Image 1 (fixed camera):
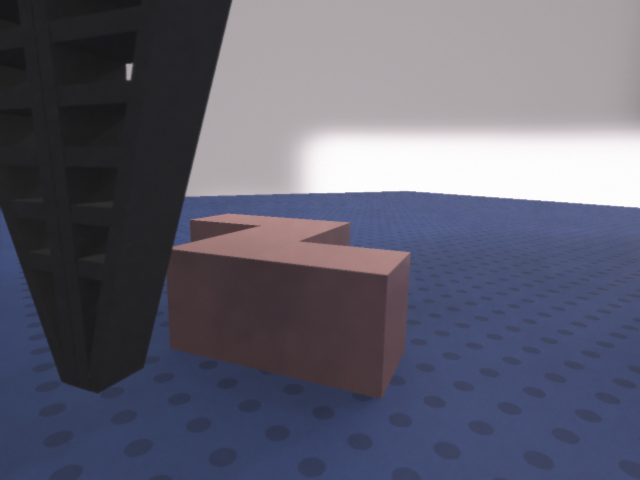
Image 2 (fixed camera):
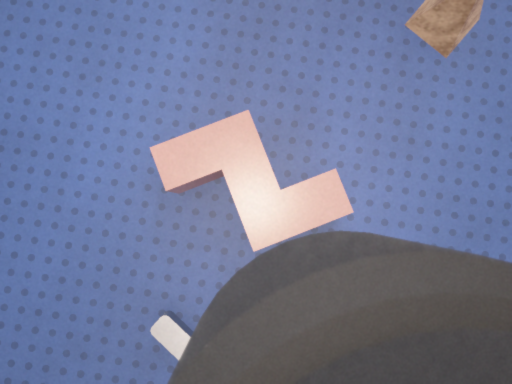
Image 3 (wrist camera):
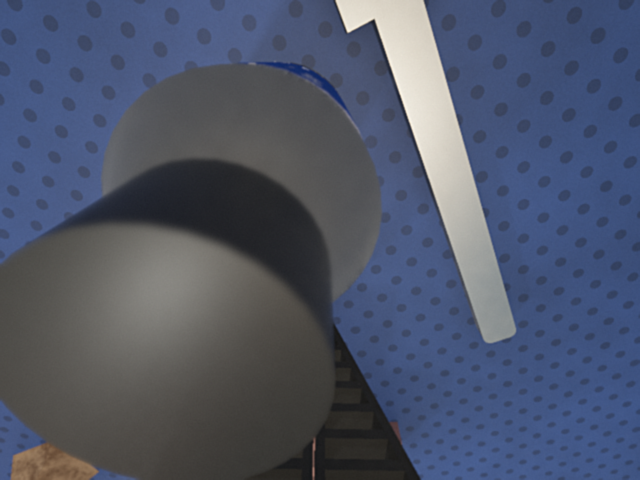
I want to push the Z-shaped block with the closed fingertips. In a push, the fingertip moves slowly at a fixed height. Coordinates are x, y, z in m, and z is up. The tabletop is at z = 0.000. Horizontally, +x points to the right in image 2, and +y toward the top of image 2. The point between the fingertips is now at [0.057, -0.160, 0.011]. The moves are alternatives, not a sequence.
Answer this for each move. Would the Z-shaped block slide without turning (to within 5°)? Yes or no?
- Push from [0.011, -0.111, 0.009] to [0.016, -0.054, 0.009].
No
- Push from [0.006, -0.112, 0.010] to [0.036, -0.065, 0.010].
No
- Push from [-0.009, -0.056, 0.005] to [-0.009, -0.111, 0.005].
No
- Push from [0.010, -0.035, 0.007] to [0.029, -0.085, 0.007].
Yes
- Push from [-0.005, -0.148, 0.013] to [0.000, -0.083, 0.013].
No
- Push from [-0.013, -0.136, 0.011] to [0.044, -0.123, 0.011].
No
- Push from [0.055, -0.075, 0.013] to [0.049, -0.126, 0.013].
No
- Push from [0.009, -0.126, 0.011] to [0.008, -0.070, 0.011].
No
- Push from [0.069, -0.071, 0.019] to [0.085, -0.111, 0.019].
No
